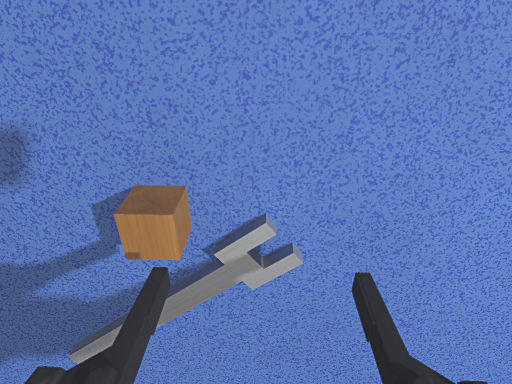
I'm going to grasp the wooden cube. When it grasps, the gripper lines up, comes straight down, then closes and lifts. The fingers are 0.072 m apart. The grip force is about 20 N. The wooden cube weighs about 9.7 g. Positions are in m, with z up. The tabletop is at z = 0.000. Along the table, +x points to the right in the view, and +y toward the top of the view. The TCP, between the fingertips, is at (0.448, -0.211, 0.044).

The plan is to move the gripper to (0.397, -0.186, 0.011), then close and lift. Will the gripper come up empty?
Yes.
